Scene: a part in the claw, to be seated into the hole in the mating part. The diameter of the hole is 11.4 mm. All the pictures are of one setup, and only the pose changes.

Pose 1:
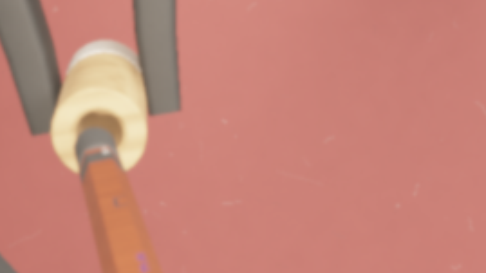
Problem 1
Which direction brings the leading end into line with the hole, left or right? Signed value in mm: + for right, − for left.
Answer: 0.7

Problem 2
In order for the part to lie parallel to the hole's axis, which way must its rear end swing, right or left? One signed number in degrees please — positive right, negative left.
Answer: -8

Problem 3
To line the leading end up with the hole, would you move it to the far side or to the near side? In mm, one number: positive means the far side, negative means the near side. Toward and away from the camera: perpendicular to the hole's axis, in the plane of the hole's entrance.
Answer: 0.0
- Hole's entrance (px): (99, 134)
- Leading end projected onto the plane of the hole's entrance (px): (96, 134)
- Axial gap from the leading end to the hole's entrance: 8.3 mm

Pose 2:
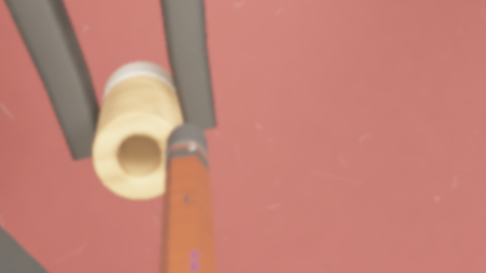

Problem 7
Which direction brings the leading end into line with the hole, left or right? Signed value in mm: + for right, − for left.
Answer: -11.1

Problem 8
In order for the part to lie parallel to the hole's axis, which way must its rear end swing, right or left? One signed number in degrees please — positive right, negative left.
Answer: 2

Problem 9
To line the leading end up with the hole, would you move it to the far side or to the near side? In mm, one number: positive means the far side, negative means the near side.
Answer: 7.7
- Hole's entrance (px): (139, 157)
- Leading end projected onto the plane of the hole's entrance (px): (185, 126)
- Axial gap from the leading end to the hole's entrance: 11.0 mm

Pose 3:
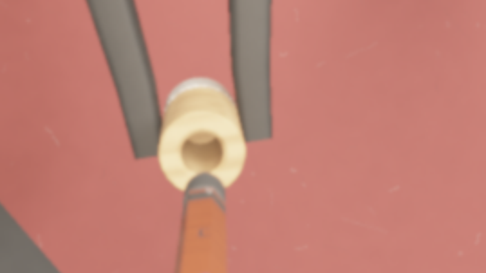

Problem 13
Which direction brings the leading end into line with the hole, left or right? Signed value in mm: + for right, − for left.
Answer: -0.3

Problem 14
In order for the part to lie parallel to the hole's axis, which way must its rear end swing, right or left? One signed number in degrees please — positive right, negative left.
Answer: 2

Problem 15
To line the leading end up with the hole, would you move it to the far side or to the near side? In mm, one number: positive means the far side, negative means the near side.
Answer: -1.5
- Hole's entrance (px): (201, 154)
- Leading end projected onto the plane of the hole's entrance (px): (203, 159)
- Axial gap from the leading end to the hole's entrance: 27.3 mm

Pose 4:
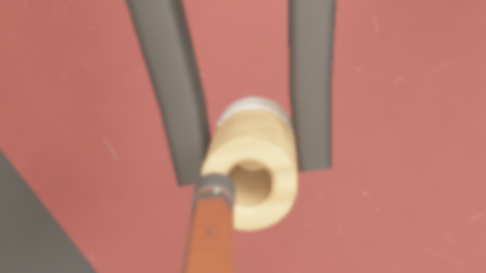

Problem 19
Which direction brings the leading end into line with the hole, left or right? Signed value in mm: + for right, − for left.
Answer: 7.4

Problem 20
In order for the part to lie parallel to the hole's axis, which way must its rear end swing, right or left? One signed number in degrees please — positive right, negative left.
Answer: -2

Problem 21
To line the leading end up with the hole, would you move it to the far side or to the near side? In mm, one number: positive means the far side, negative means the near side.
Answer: -2.1
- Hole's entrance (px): (248, 185)
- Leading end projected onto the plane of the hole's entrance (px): (215, 188)
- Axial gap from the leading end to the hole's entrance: 1.4 mm

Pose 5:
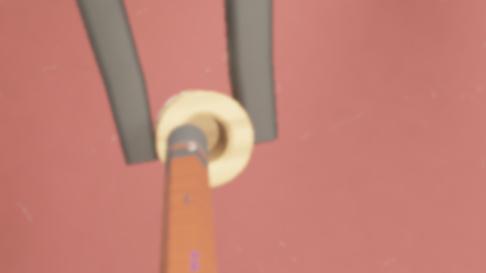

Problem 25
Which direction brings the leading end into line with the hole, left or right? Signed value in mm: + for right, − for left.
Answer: 4.4

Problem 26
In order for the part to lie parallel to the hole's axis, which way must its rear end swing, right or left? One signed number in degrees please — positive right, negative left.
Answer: 2

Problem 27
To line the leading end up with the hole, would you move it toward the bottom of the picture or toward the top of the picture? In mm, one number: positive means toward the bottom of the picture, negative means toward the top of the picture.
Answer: -0.1
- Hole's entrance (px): (204, 140)
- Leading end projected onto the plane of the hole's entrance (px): (185, 141)

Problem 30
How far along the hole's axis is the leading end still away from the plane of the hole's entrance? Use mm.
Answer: Can't tell exactly when looking along the axis: roughly 0 to 7 mm. A side view would help.
